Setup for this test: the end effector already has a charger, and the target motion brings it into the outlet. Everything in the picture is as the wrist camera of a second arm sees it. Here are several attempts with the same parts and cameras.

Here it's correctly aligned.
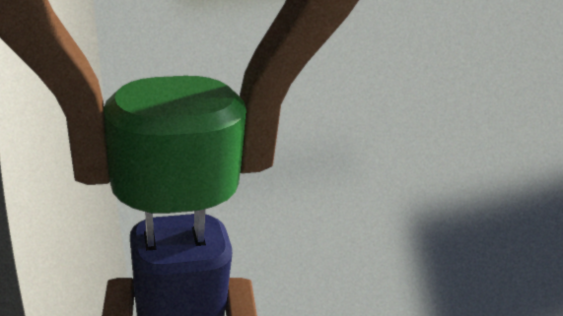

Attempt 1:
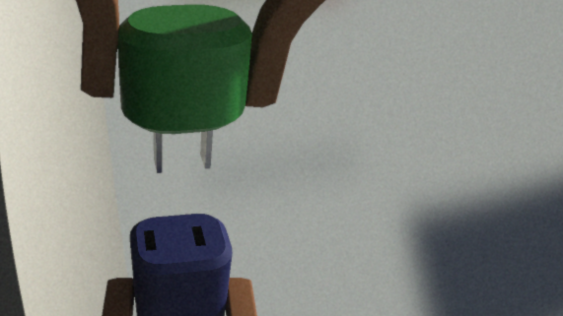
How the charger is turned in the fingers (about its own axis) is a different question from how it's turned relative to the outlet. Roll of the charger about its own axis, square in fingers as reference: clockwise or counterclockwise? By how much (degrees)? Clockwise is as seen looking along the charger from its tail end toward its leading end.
Counterclockwise, 3°

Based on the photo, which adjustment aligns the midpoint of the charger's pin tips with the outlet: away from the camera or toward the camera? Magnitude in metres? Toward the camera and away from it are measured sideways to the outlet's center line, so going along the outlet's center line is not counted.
Toward, 0.014 m

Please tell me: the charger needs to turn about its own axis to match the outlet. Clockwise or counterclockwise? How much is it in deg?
Clockwise, 1°

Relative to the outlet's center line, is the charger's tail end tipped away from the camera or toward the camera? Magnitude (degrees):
Toward, 3°
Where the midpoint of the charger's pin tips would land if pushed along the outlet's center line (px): x=181, y=204

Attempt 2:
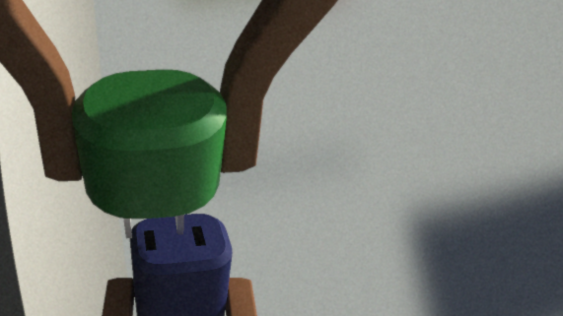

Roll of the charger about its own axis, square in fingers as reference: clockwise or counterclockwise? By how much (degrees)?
0°

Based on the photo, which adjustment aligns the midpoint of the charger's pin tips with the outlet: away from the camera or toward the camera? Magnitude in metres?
Away, 0.001 m

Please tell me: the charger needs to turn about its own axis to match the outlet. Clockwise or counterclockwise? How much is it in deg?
Counterclockwise, 2°

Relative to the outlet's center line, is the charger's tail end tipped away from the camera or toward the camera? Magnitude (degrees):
Toward, 10°
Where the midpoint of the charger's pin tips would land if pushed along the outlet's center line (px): x=154, y=240

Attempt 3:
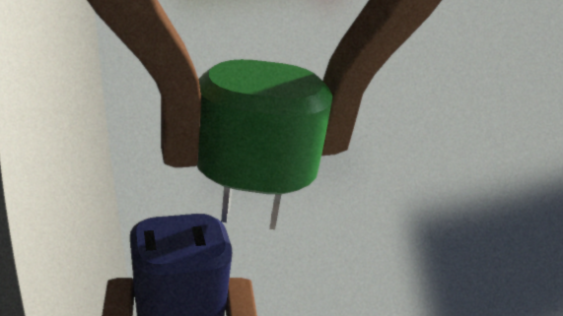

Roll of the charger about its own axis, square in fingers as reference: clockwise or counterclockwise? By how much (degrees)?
Clockwise, 22°

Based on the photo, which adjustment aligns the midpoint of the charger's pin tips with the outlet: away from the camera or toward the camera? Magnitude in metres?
Toward, 0.006 m

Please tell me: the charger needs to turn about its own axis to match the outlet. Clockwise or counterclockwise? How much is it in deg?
Counterclockwise, 22°

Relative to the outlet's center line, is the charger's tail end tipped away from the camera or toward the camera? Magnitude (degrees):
0°
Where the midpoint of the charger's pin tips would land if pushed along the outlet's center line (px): x=248, y=227

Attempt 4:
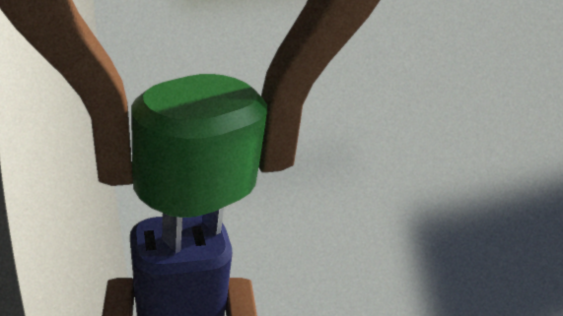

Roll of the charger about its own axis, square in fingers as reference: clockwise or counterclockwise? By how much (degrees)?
Counterclockwise, 26°

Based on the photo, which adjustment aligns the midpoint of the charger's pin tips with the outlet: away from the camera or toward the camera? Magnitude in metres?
0.000 m

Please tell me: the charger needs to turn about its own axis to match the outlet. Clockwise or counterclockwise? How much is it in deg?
Clockwise, 26°

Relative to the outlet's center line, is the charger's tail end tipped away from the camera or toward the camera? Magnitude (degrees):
0°
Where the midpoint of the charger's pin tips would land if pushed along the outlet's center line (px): x=191, y=237
